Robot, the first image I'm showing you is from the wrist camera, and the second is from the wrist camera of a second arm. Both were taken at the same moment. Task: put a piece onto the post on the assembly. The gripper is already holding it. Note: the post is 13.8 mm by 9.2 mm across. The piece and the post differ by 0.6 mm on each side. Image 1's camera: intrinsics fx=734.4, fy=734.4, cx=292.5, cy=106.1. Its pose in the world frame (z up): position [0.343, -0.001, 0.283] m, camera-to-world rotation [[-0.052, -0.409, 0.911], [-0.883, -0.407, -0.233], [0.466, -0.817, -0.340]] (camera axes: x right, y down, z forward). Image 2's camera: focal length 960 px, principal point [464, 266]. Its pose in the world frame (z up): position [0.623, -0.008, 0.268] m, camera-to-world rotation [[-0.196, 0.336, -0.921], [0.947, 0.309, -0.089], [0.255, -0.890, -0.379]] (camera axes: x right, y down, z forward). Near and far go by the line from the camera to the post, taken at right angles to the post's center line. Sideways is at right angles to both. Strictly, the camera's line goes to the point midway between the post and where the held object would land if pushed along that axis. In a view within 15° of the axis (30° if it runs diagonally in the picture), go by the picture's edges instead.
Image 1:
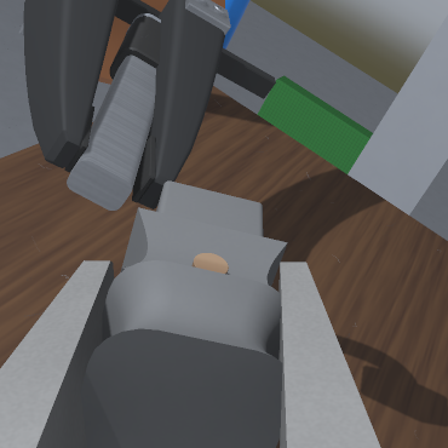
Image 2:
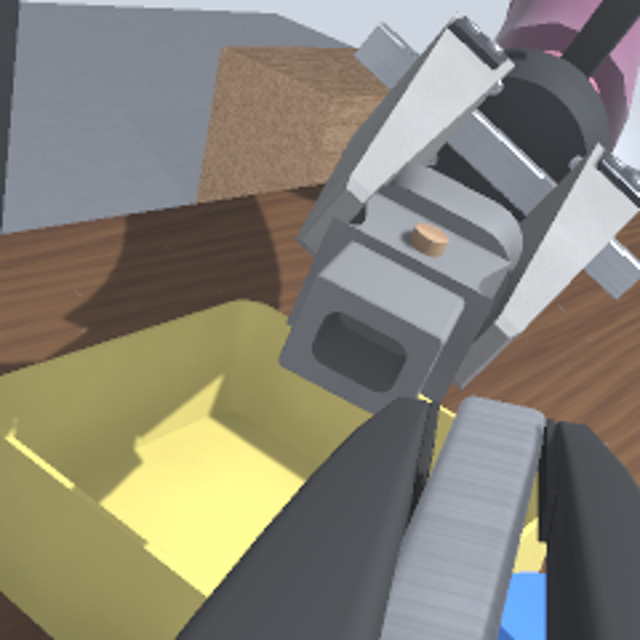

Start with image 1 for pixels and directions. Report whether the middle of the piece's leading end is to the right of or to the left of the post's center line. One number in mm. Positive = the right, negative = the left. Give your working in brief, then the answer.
Leading end at [204, 224], post at [99, 186]
Gap along the axis ≈ 3.0 mm
Pushed straight on, it lands at [205, 217]
Its miss has a component of 110.4 px to the right
Scale that way ≈ 4.34 px/mm
Offset = 110.4 / 4.34 = 25.4 mm
So: 25.4

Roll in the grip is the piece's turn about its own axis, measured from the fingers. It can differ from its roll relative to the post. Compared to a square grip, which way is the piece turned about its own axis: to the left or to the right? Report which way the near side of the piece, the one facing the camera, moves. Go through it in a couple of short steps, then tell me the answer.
Across its leading end, its midline runs from [155, 212] to [252, 235]
Square in the fingers, that would run from [154, 224] to [254, 224]
So it's rolled about 16° to the right
So: right

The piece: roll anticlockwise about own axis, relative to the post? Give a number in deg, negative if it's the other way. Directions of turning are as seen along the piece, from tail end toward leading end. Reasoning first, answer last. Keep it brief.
Across its leading end, its midline runs from [155, 212] to [252, 235]
Matched to the post, that would run from [161, 200] to [246, 247]
So it's rolled about 18° anticlockwise
So: 18

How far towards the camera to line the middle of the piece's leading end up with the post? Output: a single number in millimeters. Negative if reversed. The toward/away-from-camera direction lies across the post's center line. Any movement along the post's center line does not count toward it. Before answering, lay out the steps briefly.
Image 1: leading end at [204, 224], post at [99, 186]
Image 2: leading end at [358, 352], post at [500, 428]
Let g be the gap along the axis, d the offset away from image 1's camera, and s the offset to the right in image 1
s ≈ 25.5 mm
In image 1 it looks 0.8 mm out along the axis: 0.54 g + 0.84 d - 0.11 s = 0.8
In image 2 it looks 4.1 mm out along the axis: 0.5 g - 0.84 d + 0.18 s = 4.1
Solving: g = 3.0 mm, d = 2.4 mm
So: 2.4
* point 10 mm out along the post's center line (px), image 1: [90, 209]
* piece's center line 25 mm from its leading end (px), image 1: [197, 293]
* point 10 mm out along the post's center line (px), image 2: [510, 399]
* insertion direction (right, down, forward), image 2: [-0.19, 0.33, -0.92]
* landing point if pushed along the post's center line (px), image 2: [353, 360]

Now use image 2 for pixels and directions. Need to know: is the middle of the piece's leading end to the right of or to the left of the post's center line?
left

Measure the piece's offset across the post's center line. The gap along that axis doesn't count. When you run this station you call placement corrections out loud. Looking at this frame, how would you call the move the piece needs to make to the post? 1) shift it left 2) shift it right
2
